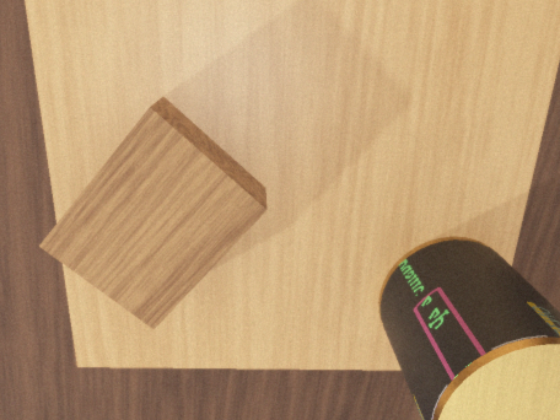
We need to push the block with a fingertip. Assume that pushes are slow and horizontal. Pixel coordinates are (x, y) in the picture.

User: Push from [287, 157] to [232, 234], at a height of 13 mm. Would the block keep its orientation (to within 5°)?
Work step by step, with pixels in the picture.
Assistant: In the picture, it goes mostly down.
The center of mass is at [158, 215].
The push's line passes right of the center of mass.
Pushing down, right of the center of mass, turns it clockwise.
Answer: No
